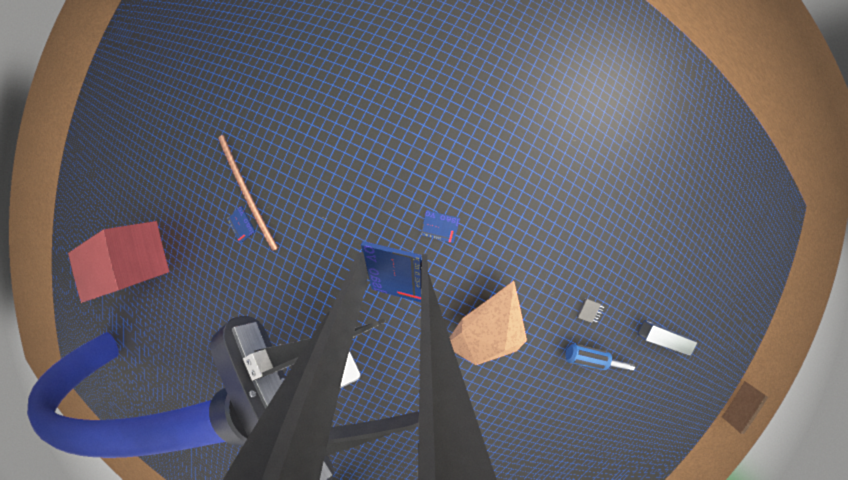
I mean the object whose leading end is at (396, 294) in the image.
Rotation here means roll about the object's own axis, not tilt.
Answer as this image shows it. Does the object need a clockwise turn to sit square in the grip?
No
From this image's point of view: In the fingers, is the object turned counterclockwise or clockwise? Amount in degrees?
Clockwise, 16°
